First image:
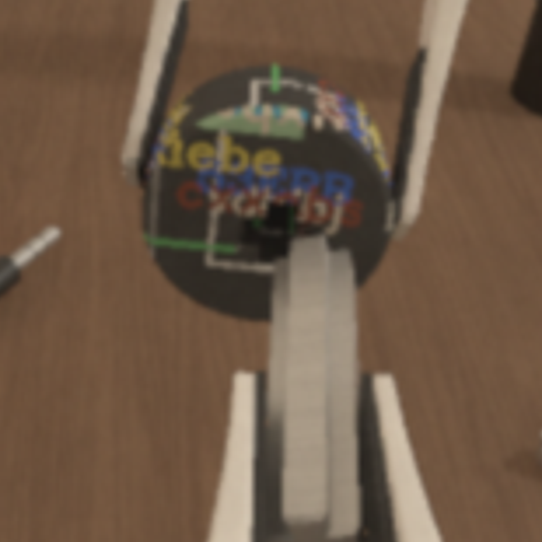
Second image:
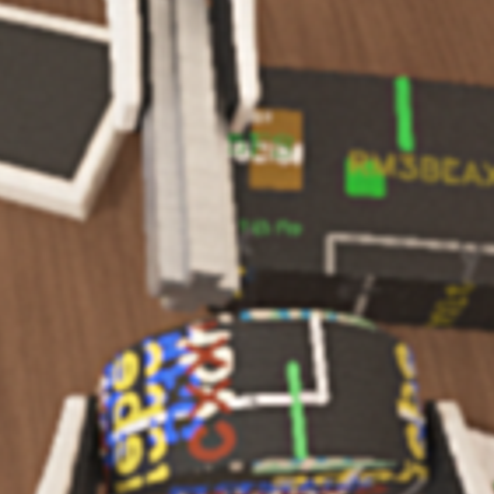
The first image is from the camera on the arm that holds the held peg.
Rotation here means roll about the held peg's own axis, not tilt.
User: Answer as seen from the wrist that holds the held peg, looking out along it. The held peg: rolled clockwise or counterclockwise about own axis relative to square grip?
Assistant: Counterclockwise
